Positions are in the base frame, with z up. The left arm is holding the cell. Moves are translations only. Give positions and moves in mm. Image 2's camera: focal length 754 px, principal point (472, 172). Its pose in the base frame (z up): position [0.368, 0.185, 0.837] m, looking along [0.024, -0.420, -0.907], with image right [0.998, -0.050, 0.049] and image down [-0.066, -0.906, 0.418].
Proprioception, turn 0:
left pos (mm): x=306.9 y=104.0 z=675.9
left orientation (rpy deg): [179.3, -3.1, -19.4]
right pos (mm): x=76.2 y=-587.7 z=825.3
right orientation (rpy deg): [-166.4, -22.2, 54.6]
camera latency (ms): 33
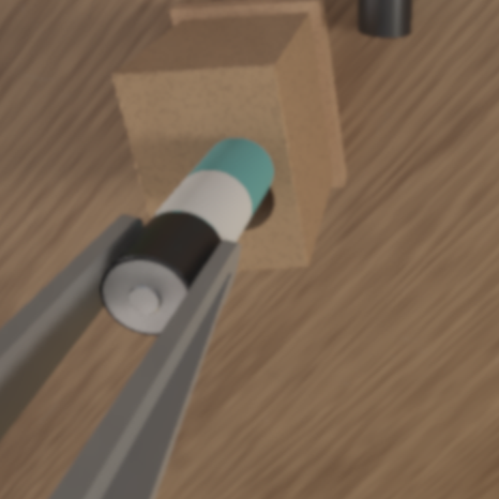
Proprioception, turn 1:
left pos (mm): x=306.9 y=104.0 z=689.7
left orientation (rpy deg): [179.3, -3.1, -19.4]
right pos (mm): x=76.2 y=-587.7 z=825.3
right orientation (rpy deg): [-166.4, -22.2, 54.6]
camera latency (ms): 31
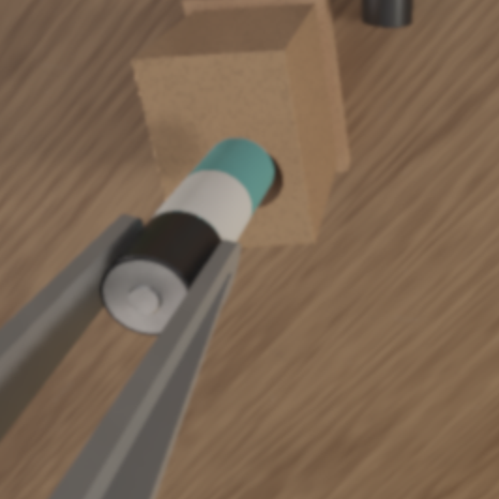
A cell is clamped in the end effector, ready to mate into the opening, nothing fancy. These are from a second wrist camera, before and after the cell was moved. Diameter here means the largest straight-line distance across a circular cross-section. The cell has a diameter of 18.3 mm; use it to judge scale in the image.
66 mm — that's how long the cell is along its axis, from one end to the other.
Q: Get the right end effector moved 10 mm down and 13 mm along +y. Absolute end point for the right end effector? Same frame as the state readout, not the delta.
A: x=76.2 y=-574.7 z=815.3
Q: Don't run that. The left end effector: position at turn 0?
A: x=306.9 y=104.0 z=675.9
